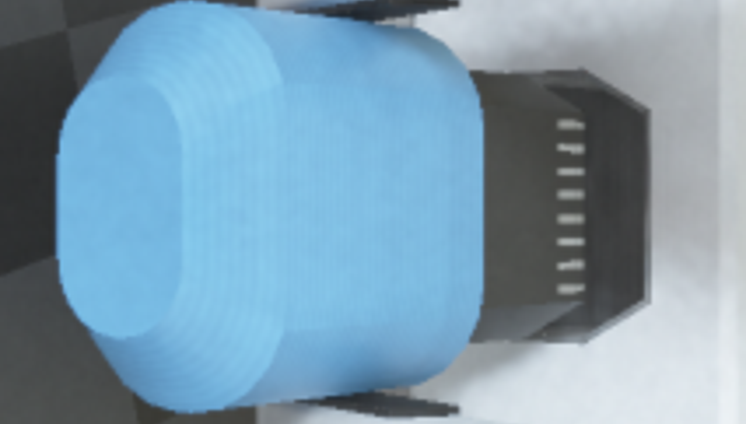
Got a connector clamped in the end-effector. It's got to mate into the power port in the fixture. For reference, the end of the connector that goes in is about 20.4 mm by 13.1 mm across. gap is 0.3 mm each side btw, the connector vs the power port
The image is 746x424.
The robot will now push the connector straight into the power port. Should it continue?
Yes. It's lined up and straight, so slide it straight in.
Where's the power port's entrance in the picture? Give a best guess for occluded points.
(567, 206)
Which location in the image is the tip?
(510, 206)
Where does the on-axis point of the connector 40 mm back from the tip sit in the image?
(168, 206)
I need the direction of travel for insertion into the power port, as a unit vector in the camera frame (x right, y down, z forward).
[0.65, 0.00, 0.76]
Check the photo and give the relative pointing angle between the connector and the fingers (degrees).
66°
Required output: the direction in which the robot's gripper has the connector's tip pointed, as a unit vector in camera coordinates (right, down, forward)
[0.65, 0.00, 0.76]
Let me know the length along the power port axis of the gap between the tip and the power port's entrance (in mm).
8.6 mm
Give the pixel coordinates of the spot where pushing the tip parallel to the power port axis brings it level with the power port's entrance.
(567, 206)
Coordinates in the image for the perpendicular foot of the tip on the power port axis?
(510, 206)
